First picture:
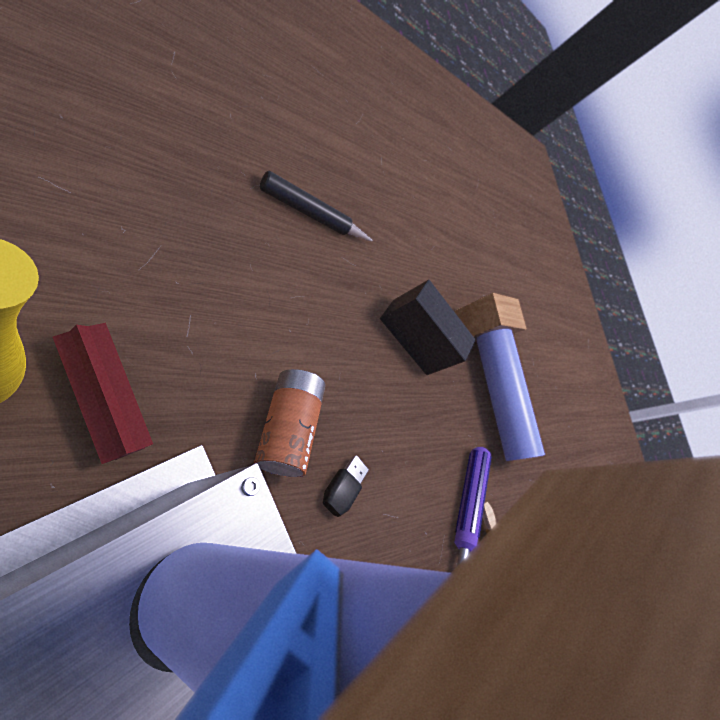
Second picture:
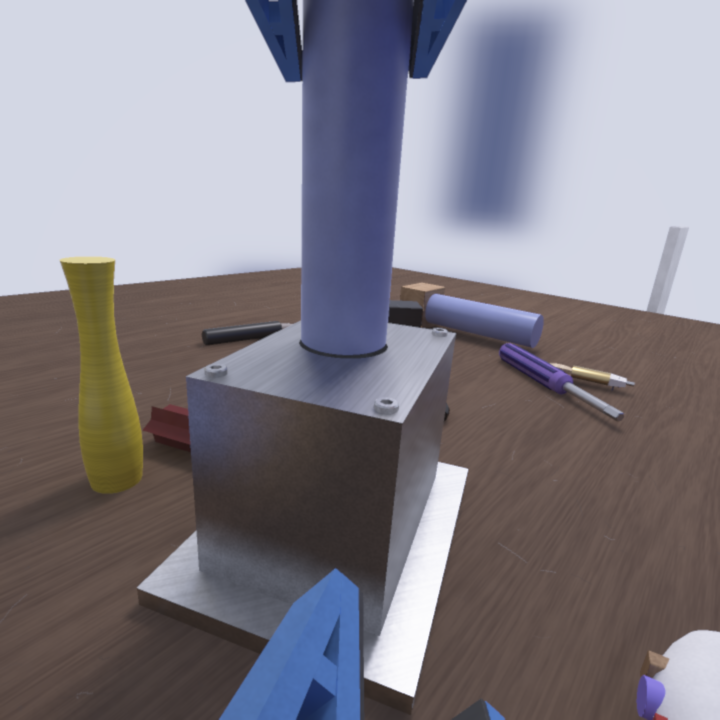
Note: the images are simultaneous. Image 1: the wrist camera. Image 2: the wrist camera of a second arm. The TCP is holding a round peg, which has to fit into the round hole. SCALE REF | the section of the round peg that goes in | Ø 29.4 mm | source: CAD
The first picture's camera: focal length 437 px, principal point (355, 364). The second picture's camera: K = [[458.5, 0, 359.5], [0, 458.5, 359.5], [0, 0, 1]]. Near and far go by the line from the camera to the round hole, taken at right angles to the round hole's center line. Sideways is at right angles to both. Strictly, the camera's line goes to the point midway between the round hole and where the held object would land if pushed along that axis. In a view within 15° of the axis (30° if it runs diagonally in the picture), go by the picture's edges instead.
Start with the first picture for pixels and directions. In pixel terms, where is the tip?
(196, 599)
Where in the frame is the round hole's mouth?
(189, 606)
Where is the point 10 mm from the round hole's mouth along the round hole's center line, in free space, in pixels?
(203, 610)
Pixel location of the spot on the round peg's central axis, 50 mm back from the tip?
(279, 637)
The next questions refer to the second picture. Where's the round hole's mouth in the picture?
(343, 343)
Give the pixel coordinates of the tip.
(343, 338)
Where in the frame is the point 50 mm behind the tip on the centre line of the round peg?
(350, 184)
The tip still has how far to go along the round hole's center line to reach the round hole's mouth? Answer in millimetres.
1 mm
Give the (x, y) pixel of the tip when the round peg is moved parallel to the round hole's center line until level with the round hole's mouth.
(343, 342)
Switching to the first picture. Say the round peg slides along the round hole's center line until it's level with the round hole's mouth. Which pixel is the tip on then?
(194, 599)
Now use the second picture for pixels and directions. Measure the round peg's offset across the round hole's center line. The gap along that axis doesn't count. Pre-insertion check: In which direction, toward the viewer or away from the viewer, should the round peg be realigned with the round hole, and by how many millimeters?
Toward the viewer, 2 mm
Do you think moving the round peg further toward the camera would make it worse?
No
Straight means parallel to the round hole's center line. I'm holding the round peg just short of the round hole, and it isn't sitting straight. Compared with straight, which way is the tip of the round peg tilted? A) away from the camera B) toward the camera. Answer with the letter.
A
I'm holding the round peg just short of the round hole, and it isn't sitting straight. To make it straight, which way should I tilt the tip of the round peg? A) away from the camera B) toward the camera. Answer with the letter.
B
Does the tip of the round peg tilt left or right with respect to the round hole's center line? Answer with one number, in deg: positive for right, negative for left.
1
